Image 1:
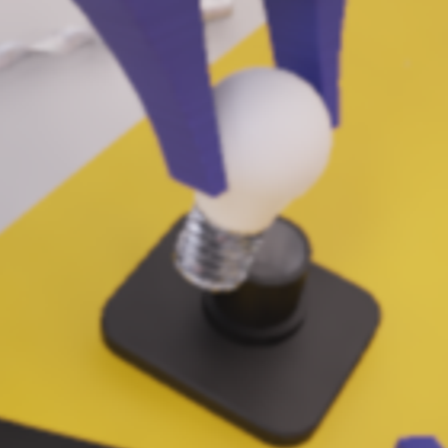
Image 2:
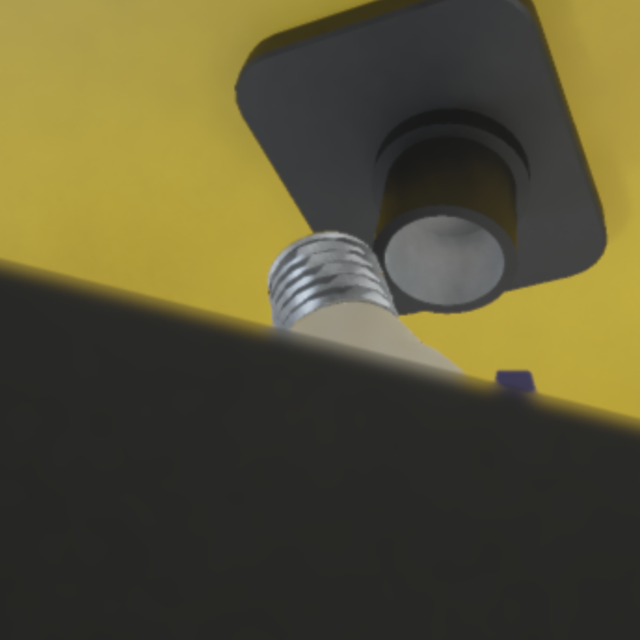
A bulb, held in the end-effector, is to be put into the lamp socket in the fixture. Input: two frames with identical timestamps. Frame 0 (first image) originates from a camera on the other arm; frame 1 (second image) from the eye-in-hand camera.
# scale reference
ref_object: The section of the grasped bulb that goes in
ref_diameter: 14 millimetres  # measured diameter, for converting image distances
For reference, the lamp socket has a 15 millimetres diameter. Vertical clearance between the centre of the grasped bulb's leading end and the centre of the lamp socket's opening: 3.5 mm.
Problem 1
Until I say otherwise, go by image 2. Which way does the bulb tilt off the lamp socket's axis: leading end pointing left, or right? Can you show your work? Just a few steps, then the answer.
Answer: Leading end at [323, 274]
10 mm back along its center line: [337, 328]
If it were straight, that would be at [307, 334]
The difference has a component of 28.1 px right
At about 8.93 px/mm, that's 28.1 / 8.93 = 3.1 mm
Its back end leans asin(3.1 / 10) = 18° that way, so its leading end points left
Answer: left
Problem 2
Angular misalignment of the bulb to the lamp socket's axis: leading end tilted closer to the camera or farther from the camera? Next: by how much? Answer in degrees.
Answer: farther, 7 degrees
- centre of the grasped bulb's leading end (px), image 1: [208, 267]
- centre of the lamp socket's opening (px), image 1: [266, 247]
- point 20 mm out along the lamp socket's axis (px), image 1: [282, 177]
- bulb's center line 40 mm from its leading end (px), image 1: [282, 83]
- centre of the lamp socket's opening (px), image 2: [444, 262]
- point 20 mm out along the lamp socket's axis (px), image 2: [433, 388]
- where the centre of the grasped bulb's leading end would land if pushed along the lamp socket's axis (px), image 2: [328, 255]
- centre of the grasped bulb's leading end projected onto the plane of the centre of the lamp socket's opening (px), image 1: [206, 278]
